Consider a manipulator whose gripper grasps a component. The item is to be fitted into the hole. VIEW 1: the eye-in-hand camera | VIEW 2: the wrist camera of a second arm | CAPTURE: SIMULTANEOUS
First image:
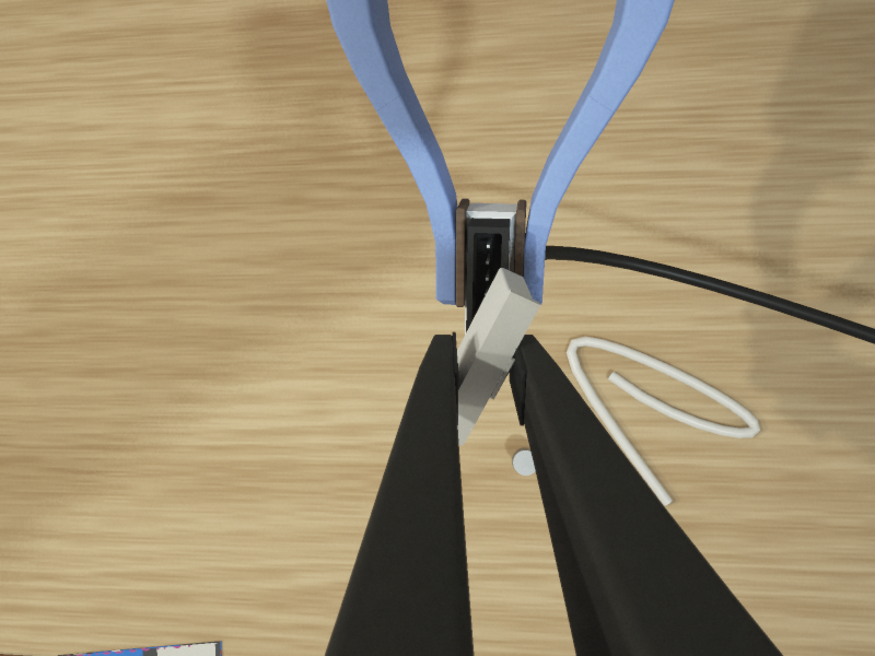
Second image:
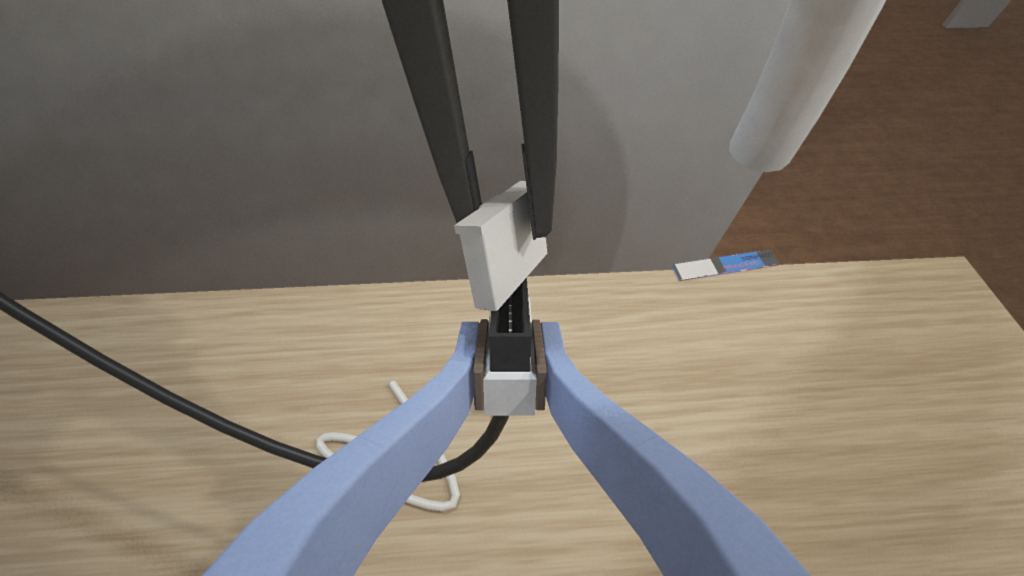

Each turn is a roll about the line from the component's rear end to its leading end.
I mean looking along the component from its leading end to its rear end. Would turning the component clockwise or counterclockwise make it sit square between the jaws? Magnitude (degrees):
Clockwise, 25°
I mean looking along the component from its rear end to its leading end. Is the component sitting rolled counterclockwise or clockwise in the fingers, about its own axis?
Clockwise
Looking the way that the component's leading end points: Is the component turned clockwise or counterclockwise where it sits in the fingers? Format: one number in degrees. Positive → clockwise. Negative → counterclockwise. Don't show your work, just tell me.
+25
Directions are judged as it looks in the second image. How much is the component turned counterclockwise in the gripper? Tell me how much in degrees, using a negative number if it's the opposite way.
-25
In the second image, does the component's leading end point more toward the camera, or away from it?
Away
